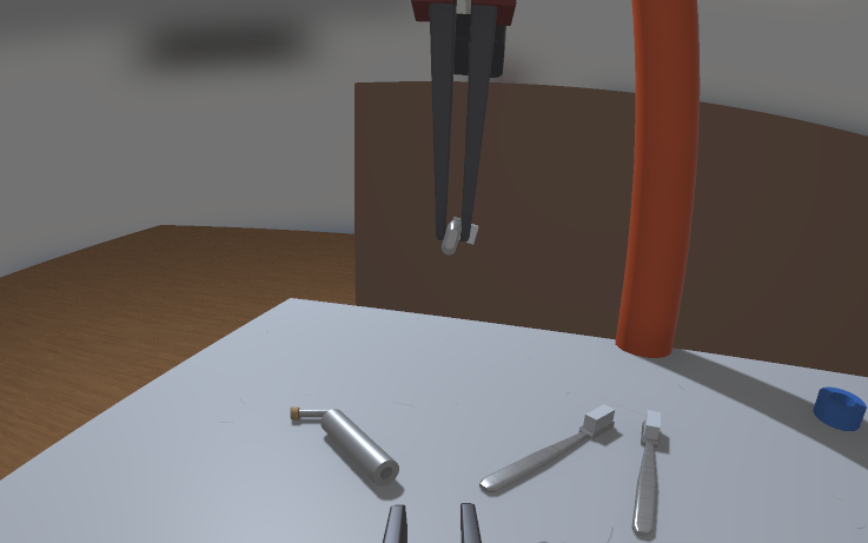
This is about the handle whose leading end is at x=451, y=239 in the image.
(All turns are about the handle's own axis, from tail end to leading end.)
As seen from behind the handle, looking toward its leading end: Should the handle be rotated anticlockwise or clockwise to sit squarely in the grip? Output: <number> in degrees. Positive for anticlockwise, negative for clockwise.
-13
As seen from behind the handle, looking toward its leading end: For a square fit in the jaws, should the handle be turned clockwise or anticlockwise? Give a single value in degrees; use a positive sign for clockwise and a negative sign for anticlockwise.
13
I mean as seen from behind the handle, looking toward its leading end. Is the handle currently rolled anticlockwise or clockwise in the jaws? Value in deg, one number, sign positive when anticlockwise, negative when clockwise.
13
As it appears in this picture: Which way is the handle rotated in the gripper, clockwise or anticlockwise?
Clockwise
